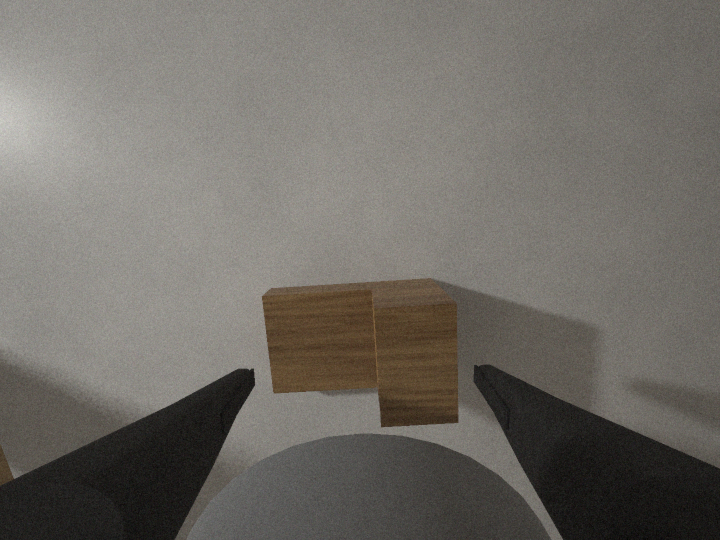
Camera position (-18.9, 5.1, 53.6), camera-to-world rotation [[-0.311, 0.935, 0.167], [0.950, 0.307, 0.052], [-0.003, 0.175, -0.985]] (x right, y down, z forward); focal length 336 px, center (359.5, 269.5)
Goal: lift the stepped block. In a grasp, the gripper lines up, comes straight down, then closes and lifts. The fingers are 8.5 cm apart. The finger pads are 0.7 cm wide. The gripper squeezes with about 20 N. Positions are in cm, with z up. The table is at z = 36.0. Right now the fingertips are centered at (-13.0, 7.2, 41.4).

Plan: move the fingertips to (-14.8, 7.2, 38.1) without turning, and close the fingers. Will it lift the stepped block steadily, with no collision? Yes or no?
Yes
